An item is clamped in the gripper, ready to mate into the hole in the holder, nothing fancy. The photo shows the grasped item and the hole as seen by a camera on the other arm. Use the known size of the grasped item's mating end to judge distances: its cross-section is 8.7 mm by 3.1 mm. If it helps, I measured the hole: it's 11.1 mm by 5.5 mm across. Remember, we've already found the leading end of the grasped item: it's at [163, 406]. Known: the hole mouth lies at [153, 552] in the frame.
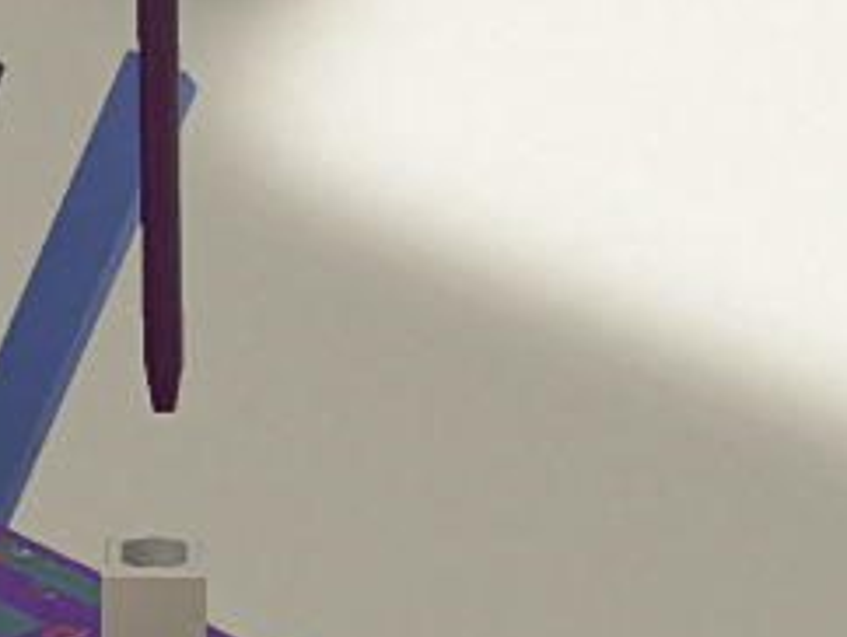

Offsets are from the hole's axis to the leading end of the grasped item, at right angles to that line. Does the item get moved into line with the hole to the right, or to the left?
left

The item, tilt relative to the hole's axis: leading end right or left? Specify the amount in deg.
1° right

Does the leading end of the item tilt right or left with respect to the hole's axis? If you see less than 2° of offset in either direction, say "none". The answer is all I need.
none

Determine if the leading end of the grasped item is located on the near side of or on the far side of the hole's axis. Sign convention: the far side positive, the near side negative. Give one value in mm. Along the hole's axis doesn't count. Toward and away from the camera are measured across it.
+1

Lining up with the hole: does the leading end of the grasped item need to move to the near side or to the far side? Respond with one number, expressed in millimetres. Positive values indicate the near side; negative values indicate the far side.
+1

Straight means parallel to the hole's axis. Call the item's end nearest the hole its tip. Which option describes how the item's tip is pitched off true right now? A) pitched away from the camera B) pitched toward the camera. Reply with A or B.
A

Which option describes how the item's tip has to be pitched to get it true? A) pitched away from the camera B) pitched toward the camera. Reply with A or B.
B

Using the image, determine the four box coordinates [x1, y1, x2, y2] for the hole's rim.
[120, 537, 188, 567]

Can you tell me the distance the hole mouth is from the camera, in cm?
13.5 cm

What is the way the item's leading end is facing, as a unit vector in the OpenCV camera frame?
[0.02, 0.98, 0.22]

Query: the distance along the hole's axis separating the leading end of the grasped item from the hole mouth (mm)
12

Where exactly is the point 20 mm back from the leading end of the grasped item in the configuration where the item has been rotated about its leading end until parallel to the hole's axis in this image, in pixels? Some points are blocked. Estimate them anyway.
[164, 158]

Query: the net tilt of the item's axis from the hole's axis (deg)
4
